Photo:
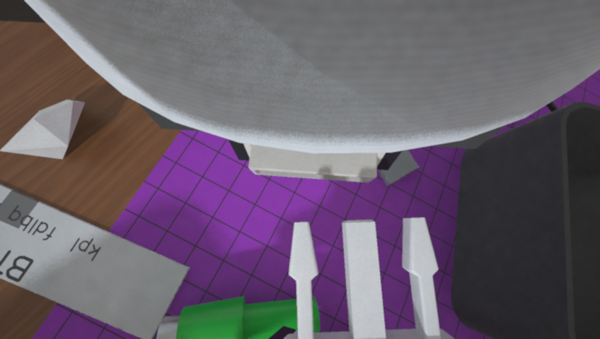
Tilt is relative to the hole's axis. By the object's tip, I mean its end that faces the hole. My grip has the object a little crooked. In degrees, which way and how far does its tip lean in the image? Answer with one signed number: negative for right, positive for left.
7°

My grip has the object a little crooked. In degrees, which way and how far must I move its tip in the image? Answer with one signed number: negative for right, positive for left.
-7°

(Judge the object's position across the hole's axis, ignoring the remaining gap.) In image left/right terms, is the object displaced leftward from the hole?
No

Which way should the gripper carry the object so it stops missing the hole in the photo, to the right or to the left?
It should carry it to the left.

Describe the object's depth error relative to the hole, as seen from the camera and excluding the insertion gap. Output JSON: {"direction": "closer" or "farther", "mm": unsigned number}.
{"direction": "closer", "mm": 12.7}
